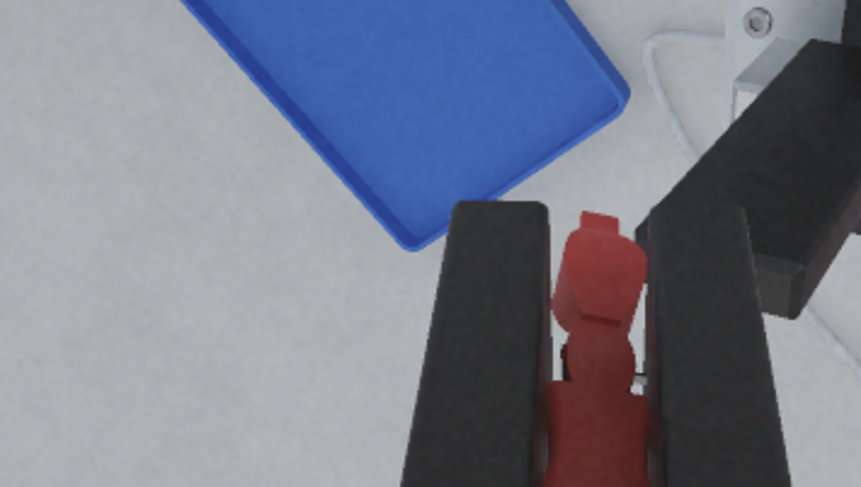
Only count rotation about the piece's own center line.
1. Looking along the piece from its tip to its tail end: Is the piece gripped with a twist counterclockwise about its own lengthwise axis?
Yes

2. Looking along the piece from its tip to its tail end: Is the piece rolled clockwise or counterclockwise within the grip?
Counterclockwise
